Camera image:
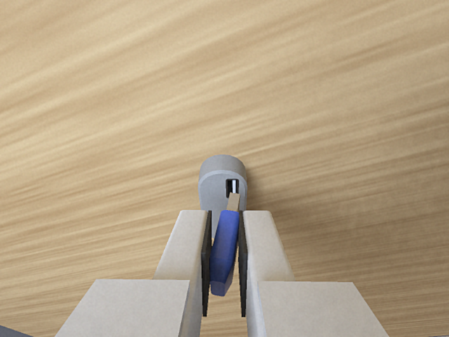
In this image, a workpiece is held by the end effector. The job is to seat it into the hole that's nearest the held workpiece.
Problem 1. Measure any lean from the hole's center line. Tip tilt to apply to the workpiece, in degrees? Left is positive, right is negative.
+10°
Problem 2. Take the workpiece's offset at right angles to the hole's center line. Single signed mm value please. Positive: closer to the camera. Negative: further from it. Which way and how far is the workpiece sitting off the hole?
5
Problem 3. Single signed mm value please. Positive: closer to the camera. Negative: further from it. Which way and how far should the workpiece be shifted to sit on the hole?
-5
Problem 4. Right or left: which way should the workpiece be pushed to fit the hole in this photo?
It should be pushed to the left.
